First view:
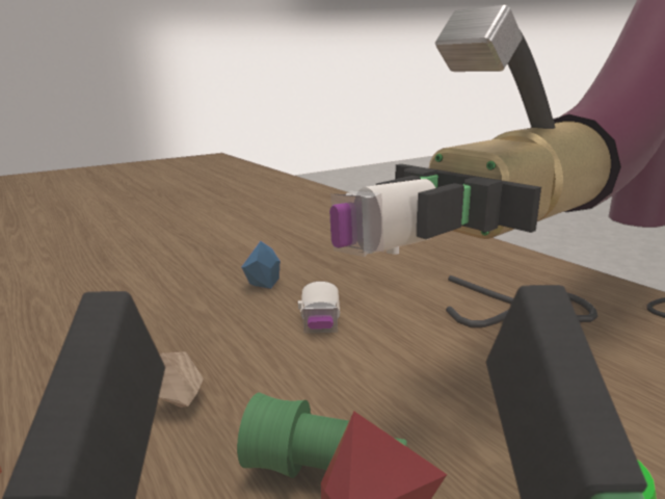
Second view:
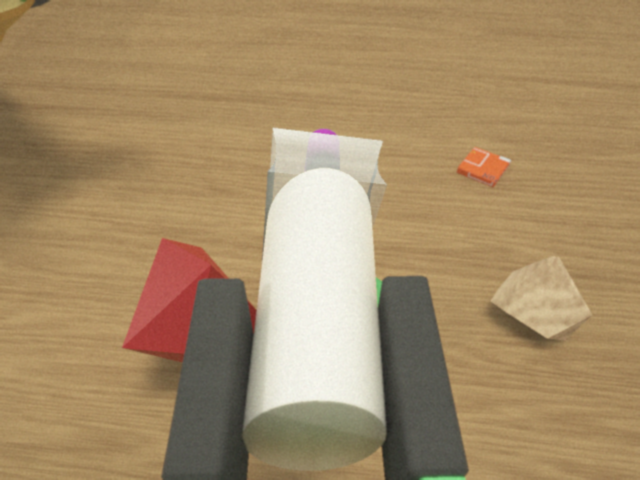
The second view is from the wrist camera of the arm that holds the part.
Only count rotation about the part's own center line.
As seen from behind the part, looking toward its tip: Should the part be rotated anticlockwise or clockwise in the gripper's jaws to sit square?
anticlockwise
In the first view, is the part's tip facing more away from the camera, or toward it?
toward
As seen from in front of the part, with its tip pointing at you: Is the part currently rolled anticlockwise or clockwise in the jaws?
anticlockwise
